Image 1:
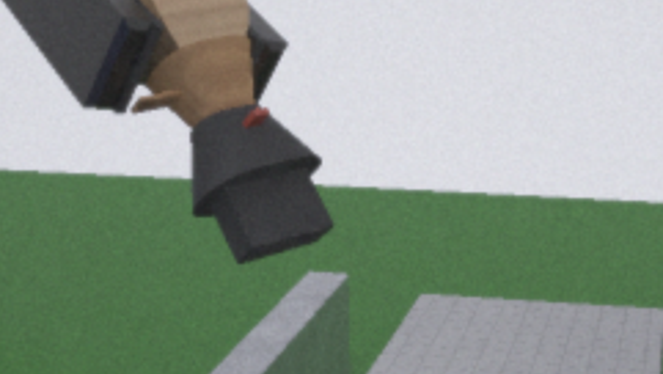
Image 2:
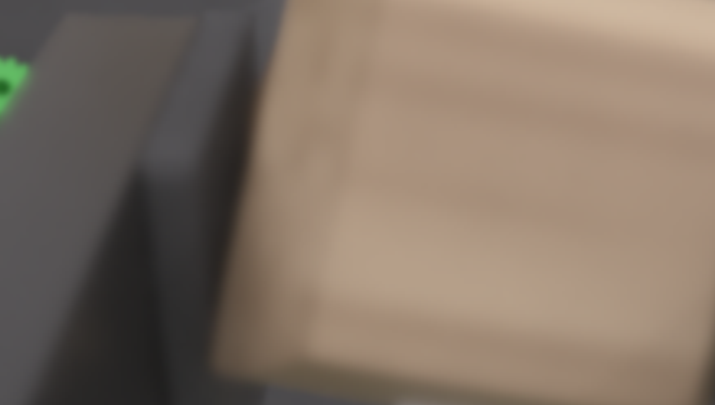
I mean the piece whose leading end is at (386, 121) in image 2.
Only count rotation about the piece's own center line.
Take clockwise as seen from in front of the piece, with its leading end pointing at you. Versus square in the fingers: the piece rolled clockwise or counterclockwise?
counterclockwise

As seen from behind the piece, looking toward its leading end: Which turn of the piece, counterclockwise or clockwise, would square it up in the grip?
counterclockwise
